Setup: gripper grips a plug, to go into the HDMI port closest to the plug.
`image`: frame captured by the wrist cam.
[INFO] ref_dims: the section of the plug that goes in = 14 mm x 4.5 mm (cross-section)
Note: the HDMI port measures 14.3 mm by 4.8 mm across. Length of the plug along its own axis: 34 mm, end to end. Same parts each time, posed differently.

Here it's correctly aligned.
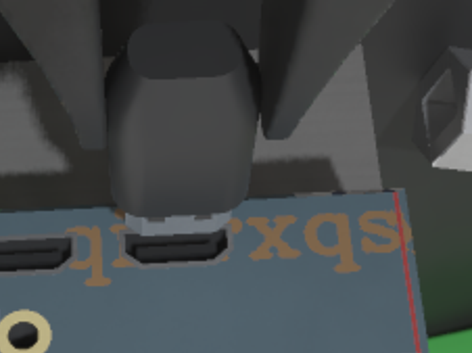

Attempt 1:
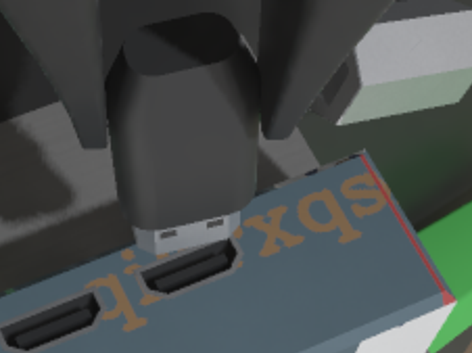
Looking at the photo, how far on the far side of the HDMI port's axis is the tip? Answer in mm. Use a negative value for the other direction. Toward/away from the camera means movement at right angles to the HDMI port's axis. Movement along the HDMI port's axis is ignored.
-1.9
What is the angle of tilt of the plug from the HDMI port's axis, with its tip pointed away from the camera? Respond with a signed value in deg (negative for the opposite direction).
-3
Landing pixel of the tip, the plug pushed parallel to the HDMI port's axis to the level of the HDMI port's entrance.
[182, 279]

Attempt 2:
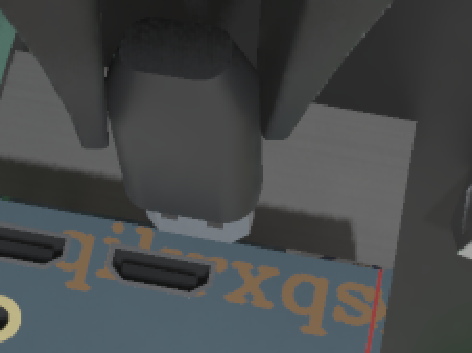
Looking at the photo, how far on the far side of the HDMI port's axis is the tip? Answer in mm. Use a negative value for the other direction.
-0.4
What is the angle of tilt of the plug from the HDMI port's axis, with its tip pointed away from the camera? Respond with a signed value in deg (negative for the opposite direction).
-1
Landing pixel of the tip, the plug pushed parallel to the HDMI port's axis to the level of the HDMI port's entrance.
[194, 275]
